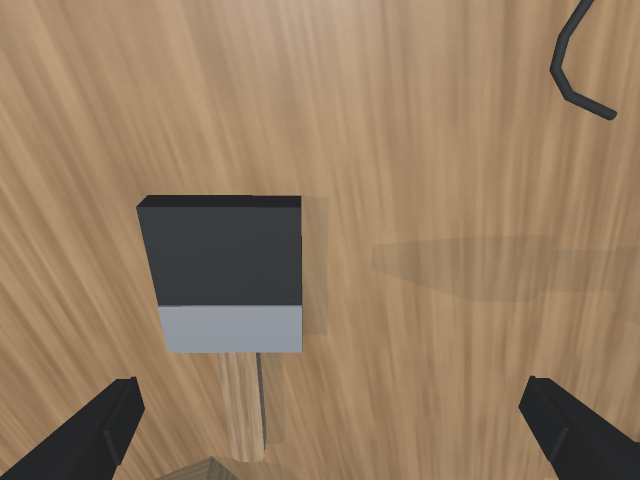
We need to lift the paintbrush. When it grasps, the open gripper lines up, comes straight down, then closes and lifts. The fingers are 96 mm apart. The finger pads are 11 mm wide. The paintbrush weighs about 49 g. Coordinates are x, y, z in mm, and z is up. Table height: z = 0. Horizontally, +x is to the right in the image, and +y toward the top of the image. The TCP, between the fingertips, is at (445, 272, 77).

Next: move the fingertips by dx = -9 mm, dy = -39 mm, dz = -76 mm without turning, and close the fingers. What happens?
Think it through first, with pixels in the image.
Open fingertips: (202, 318) and (407, 319)
Their height above the table: 1 mm
Way in: a finger hits the paintbrush at (197, 345).
Answer: A finger hits the paintbrush on the way in.

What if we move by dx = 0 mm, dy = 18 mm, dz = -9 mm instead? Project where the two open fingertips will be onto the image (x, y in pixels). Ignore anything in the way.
(140, 309) and (522, 310)

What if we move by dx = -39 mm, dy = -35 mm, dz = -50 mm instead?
(108, 353) and (348, 353)
